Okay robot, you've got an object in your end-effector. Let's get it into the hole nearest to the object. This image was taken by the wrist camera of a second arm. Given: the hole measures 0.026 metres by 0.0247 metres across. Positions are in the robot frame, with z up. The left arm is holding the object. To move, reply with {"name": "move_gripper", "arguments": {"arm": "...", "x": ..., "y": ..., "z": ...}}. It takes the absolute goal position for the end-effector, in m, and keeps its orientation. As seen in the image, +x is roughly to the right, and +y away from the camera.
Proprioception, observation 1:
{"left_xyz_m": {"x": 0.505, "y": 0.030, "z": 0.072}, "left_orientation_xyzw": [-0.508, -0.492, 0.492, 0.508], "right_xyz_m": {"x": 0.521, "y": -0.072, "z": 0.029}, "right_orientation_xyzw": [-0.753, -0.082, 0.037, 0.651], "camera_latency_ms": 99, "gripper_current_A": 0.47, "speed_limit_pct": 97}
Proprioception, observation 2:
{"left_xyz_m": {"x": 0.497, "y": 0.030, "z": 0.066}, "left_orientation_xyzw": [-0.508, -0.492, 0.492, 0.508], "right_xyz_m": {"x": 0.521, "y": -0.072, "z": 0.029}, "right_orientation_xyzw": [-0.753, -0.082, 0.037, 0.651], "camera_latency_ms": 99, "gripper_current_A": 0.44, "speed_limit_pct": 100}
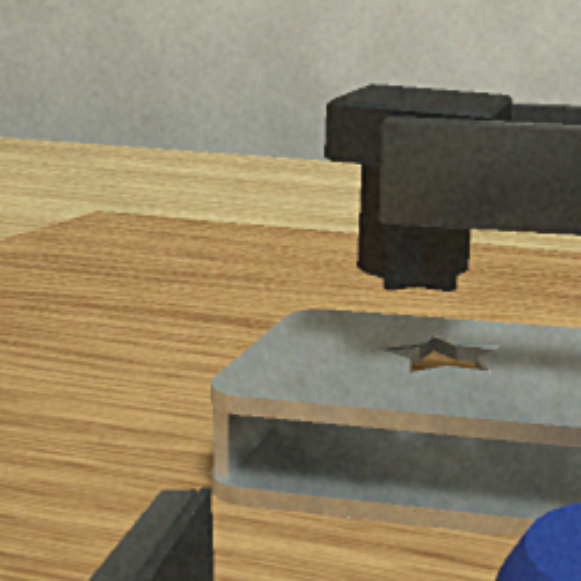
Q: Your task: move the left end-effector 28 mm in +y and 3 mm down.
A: {"name": "move_gripper", "arguments": {"arm": "left", "x": 0.497, "y": 0.058, "z": 0.063}}
